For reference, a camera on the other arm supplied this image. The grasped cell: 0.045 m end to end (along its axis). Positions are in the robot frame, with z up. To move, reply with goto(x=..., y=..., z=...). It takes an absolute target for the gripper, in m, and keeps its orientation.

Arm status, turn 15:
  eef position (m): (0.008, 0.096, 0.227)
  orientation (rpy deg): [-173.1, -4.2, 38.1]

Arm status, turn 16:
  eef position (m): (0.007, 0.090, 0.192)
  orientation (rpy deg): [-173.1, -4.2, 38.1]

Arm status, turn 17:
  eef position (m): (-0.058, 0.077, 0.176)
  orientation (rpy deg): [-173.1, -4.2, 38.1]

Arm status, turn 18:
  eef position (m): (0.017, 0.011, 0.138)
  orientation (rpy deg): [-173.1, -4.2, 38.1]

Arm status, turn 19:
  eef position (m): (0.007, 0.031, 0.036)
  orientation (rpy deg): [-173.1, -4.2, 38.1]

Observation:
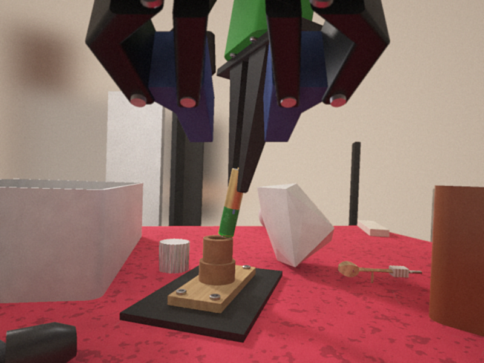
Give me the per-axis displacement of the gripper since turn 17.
(0.065, -0.046, -0.140)
